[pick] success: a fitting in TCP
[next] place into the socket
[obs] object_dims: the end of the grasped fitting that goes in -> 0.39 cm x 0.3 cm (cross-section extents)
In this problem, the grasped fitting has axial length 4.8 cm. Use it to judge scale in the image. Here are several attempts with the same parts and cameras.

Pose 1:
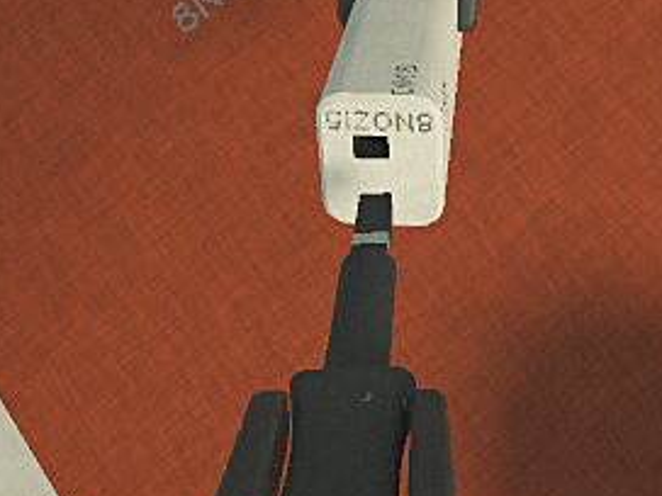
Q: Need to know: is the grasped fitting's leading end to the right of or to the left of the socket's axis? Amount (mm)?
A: 2.2 mm right
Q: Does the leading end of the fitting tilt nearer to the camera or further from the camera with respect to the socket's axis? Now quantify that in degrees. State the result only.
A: 5.3° further
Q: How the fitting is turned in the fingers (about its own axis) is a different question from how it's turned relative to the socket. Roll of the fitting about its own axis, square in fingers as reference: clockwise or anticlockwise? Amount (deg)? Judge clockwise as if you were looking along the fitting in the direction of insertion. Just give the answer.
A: 2.8° anticlockwise
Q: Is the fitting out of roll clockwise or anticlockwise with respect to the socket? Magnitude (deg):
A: 2.8° anticlockwise
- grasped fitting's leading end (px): (376, 201)

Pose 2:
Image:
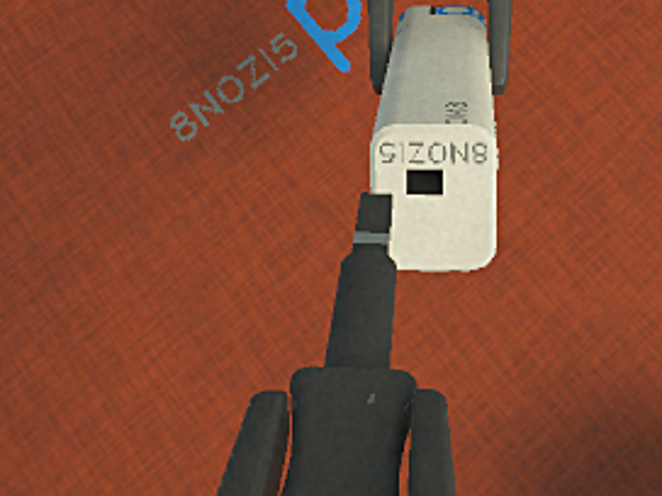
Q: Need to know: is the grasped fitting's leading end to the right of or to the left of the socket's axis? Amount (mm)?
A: 5.7 mm left
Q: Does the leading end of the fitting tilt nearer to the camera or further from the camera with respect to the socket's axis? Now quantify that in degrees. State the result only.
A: 6.0° nearer
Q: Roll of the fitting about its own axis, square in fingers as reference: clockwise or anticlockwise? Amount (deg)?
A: 2.8° clockwise
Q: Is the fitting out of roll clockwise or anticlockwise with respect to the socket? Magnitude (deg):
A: 2.8° clockwise
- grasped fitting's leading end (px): (376, 201)

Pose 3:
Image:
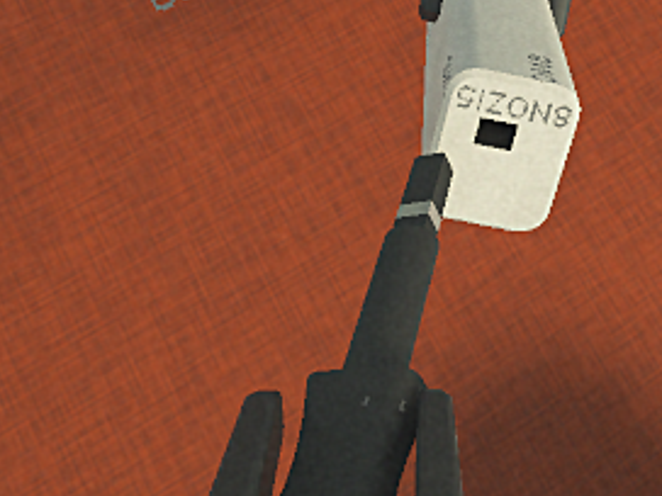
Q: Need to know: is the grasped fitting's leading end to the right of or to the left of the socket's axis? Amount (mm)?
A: 7.4 mm left
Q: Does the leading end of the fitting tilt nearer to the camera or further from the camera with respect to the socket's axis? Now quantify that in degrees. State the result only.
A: 11.3° nearer
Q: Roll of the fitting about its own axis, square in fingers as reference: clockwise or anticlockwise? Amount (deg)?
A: 20.7° anticlockwise
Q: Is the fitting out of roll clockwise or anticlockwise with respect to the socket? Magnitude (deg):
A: 33.0° anticlockwise
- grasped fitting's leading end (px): (435, 161)

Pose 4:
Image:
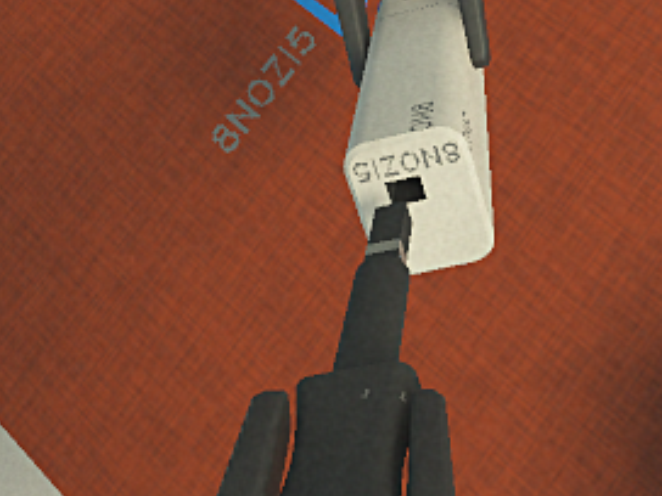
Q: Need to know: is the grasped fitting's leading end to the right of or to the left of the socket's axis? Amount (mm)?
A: 1.1 mm left
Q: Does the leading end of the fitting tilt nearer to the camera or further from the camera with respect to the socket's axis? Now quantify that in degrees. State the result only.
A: 1.8° further
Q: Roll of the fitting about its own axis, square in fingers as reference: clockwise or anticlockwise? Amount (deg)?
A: 14.4° anticlockwise
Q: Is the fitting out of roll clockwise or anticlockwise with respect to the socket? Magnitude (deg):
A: 0.0°
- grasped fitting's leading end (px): (394, 212)

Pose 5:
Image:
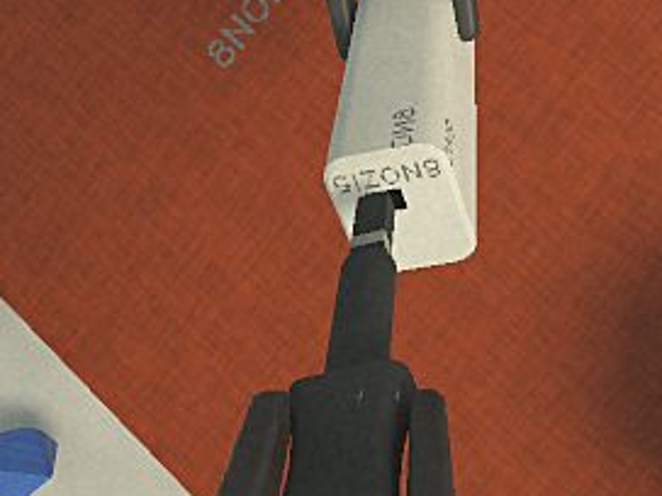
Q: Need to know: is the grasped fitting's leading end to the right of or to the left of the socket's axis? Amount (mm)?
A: 1.2 mm left
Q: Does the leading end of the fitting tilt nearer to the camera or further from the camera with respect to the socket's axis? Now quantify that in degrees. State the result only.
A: 9.9° further
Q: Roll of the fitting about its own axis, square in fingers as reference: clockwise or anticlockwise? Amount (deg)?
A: 15.5° anticlockwise
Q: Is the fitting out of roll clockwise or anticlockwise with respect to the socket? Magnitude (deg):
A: 1.4° anticlockwise
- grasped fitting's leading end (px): (376, 201)

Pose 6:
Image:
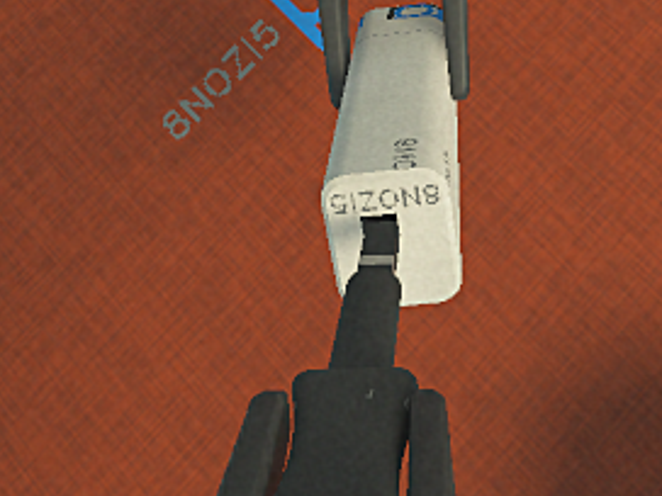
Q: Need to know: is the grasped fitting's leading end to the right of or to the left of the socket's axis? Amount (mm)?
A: 0.4 mm right
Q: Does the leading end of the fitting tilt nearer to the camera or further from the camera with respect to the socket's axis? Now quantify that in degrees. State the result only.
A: 6.8° further
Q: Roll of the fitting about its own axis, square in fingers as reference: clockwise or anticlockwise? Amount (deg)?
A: 2.4° anticlockwise
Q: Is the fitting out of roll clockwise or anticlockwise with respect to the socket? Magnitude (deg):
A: 4.1° clockwise
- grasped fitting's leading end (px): (383, 230)

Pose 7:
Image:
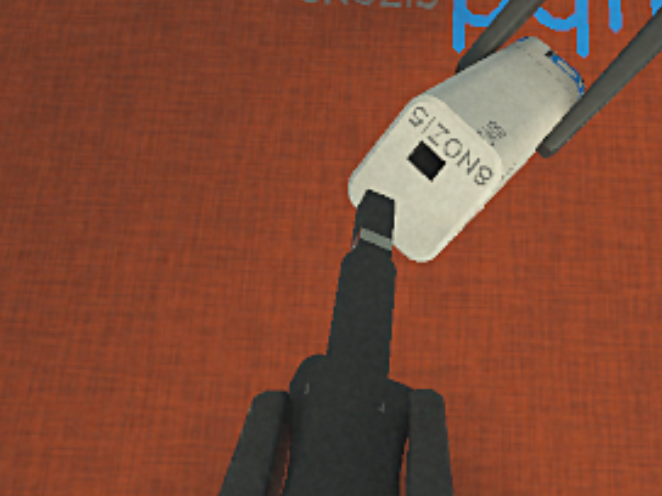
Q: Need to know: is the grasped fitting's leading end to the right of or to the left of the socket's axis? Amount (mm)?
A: 1.2 mm left
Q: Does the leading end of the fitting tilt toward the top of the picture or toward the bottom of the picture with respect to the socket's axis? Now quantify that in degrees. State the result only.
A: 15.1° up
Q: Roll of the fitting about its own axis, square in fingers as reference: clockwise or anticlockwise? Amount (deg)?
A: 26.5° clockwise
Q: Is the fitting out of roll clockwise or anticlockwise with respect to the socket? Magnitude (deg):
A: 9.4° anticlockwise
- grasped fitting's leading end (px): (376, 201)

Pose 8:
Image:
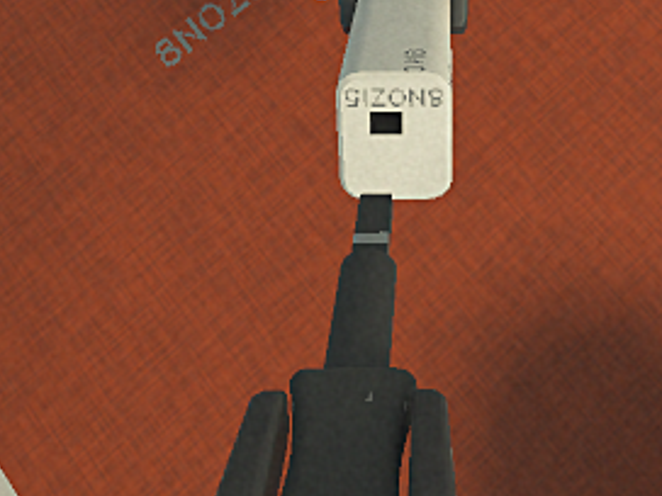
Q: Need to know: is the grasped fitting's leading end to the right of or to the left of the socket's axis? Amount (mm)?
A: 0.0 mm
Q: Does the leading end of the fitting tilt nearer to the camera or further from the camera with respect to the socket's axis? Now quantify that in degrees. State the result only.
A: 0.0°
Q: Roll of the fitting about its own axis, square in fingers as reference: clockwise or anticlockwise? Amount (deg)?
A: 0.0°
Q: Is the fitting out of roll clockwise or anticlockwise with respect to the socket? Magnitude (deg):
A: 0.0°
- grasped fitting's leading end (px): (376, 201)
